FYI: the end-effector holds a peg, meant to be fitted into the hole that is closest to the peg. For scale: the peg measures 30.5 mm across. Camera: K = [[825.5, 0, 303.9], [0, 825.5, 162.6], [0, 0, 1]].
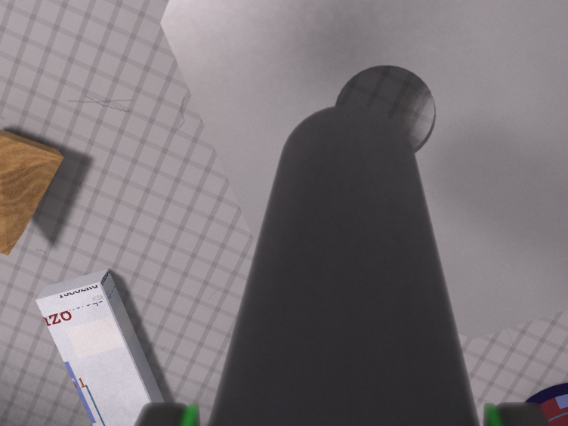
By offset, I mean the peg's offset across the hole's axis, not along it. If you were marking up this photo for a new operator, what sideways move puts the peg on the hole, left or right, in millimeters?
Right, 13.0 mm
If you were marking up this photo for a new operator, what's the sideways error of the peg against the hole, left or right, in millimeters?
Left, 13.0 mm
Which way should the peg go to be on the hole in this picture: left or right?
right
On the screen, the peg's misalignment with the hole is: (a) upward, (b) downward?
(a) upward
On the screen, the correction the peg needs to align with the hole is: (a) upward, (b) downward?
(b) downward
